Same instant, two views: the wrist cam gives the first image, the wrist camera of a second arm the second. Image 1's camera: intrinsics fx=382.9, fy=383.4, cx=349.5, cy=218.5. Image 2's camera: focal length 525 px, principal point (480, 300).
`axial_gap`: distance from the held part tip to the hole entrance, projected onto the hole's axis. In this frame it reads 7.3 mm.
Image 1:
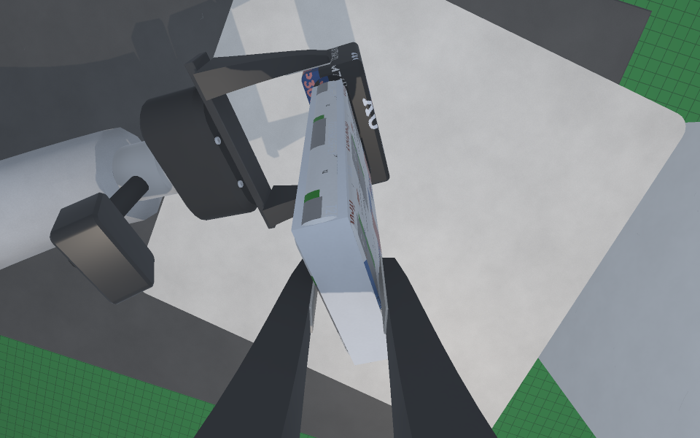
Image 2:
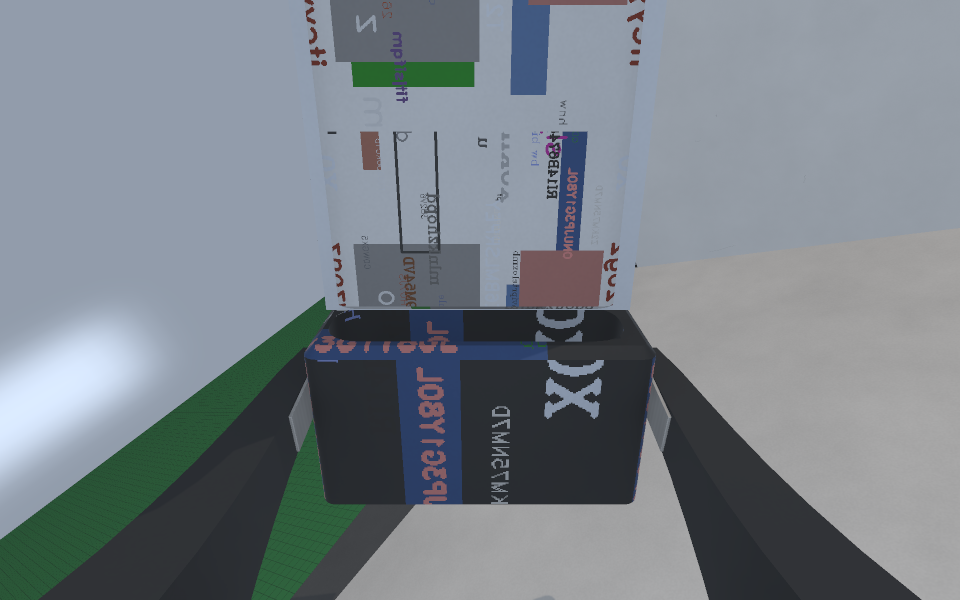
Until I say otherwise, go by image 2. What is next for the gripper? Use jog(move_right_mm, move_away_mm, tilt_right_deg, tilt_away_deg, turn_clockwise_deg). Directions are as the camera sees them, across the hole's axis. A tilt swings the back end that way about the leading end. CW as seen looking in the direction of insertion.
jog(0.0, 0.0, 0, 0, 0)

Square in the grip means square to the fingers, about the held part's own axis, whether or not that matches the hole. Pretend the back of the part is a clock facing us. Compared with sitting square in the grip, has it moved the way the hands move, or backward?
It has moved backward, 16°.
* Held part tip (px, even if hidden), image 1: (344, 139)
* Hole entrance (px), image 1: (344, 134)
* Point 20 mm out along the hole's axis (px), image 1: (344, 148)
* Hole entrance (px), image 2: (476, 322)
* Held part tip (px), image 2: (476, 296)
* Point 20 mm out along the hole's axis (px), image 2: (476, 247)
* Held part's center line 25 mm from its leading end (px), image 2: (475, 196)
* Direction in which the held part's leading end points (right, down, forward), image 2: [0.00, 0.92, 0.38]
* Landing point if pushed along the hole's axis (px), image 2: (476, 322)
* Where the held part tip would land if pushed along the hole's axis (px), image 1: (344, 134)
